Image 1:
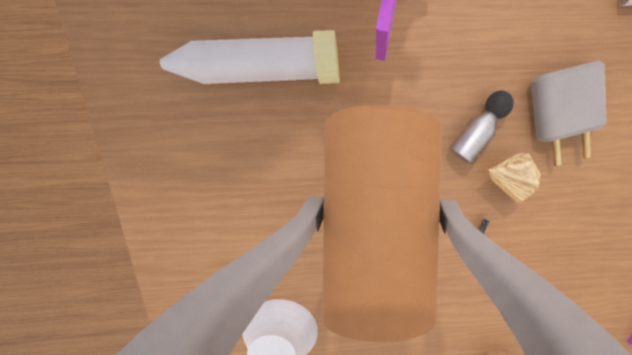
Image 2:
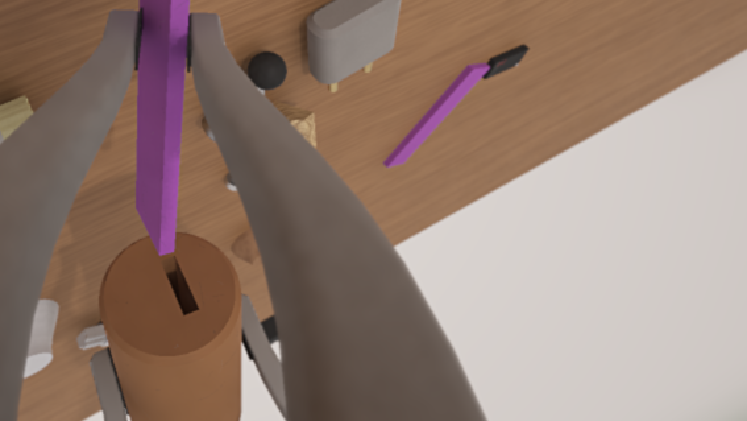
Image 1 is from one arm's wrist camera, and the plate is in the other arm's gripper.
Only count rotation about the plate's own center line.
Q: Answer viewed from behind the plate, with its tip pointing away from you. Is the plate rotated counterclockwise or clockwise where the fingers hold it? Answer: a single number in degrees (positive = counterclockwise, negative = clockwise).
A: 23
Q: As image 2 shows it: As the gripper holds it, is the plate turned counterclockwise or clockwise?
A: counterclockwise
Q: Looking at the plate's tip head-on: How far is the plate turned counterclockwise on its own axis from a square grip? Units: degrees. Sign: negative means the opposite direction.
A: -23
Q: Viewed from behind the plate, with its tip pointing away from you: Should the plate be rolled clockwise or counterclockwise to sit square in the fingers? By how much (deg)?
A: 23 degrees clockwise
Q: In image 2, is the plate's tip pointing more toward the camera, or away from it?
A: away
